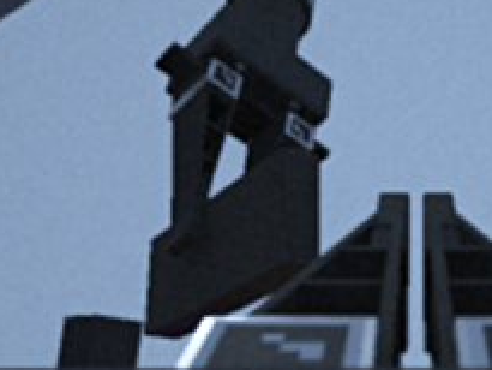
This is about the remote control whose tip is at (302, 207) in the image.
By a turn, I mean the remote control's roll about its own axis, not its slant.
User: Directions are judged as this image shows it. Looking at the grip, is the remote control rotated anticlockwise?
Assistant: yes

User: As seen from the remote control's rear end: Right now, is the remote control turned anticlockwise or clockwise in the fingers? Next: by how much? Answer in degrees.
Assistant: clockwise, 18.3°

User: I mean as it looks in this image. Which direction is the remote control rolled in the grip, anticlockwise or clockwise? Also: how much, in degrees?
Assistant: anticlockwise, 18.3°

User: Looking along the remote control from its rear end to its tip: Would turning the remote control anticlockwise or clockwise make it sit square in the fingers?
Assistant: anticlockwise
